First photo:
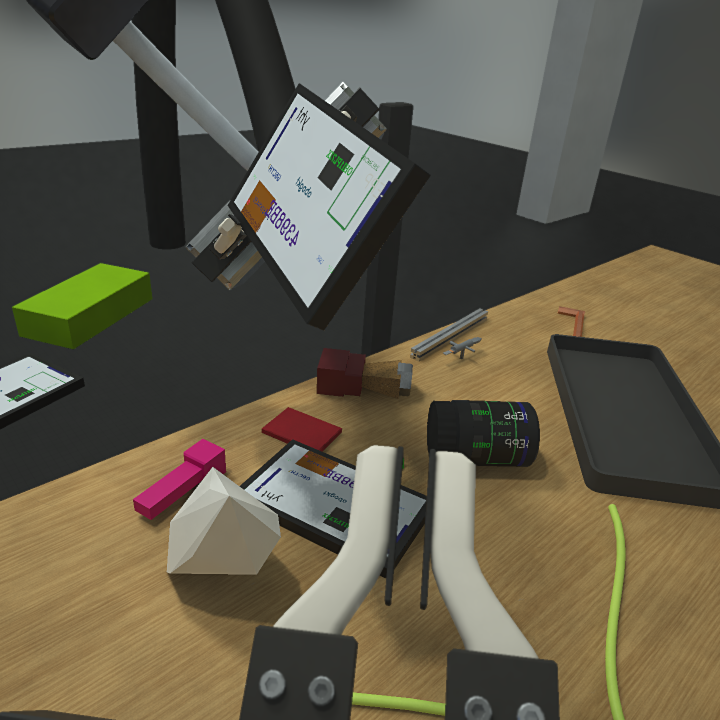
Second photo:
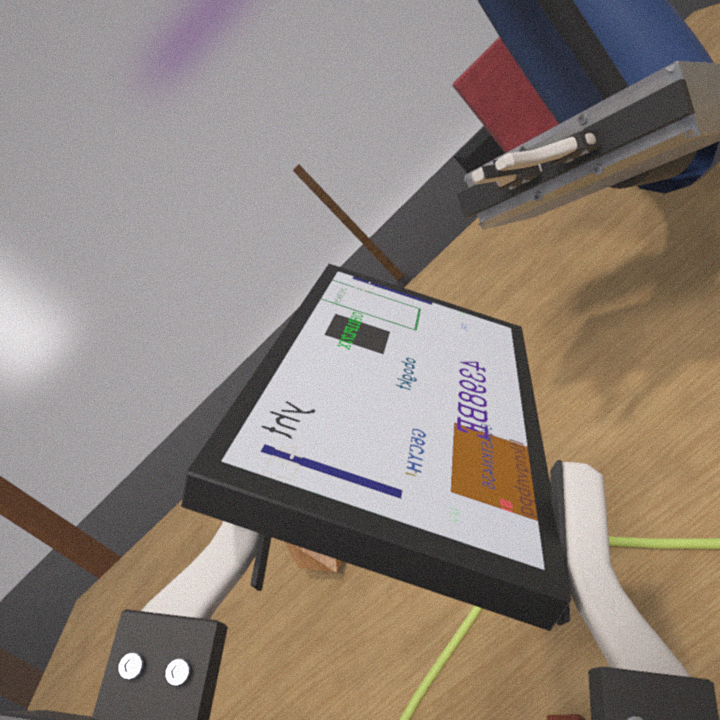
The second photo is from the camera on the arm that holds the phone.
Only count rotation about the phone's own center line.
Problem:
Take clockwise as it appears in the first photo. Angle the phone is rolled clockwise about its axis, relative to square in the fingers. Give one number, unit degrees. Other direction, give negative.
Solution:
-15
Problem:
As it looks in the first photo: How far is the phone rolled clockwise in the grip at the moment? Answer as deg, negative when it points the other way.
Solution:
-15
